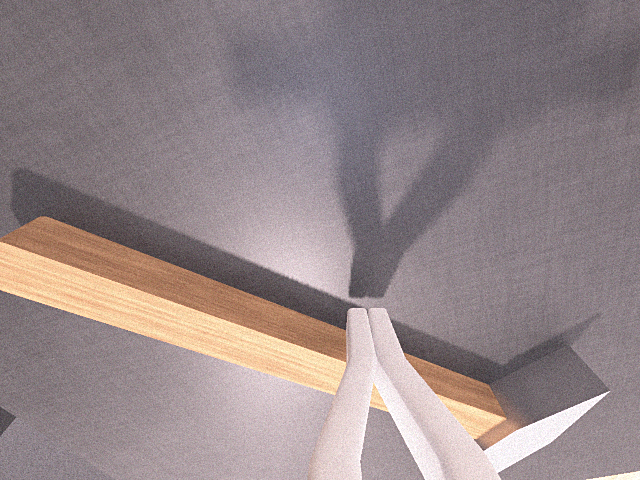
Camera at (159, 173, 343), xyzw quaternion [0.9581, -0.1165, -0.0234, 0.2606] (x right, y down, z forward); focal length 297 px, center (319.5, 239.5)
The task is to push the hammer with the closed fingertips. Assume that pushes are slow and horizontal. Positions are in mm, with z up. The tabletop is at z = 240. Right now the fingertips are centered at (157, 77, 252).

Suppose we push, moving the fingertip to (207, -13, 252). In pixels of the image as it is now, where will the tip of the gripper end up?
(479, 419)

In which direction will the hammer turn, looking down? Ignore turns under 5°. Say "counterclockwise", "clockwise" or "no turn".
counterclockwise
